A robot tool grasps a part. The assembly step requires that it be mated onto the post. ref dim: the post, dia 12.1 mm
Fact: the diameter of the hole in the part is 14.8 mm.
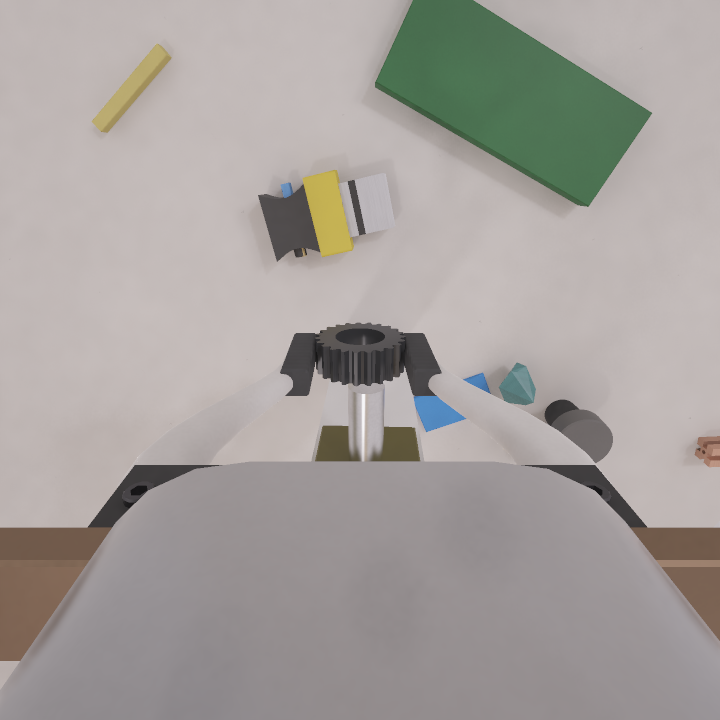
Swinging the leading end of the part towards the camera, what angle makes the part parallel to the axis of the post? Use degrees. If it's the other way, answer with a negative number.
0
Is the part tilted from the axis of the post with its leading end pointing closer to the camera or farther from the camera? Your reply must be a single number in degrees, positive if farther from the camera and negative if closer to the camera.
0
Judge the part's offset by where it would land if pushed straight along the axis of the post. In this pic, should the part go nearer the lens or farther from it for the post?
Farther
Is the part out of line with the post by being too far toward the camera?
Yes
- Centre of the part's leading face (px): [360, 366]
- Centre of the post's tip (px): [366, 385]
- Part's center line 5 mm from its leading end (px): [360, 351]
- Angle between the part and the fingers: 90°
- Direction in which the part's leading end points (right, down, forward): [0.01, 0.93, 0.36]
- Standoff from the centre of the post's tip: 9.9 mm
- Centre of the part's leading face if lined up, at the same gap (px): [366, 357]
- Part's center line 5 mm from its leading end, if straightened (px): [360, 351]
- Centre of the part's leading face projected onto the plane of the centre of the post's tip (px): [360, 395]
